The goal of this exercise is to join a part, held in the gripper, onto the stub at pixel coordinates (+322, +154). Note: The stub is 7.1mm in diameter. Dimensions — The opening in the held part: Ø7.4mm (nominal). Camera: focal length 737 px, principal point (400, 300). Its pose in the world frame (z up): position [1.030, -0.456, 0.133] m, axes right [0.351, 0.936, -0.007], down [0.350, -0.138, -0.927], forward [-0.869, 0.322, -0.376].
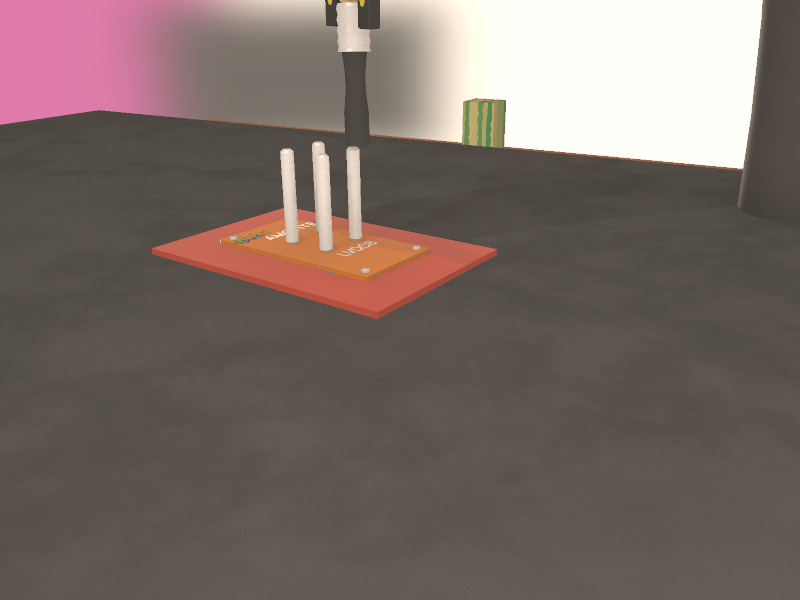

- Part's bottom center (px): (357, 145)
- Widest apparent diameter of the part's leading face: 24 px
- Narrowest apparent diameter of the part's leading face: 3 px
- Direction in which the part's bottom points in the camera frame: [0.02, 0.95, 0.32]
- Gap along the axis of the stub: 2.2 mm
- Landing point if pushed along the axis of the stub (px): (357, 149)
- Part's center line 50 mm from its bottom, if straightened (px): (354, 46)
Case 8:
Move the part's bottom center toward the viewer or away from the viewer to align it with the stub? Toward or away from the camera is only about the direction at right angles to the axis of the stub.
Toward
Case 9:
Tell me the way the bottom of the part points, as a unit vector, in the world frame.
[0.05, -0.01, -1.00]
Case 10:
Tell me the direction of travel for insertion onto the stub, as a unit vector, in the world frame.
[0.00, 0.00, -1.00]
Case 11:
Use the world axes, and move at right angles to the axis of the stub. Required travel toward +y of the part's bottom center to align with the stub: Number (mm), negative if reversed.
-21.4
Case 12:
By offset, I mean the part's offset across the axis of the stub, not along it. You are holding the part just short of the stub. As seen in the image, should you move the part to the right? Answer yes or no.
No
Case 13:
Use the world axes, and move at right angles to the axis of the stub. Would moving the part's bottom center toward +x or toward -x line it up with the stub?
+x
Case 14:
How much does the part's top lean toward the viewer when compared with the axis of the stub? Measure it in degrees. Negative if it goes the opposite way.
-3
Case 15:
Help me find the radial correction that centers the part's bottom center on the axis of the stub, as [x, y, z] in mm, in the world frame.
[6.1, -21.4, 0.0]
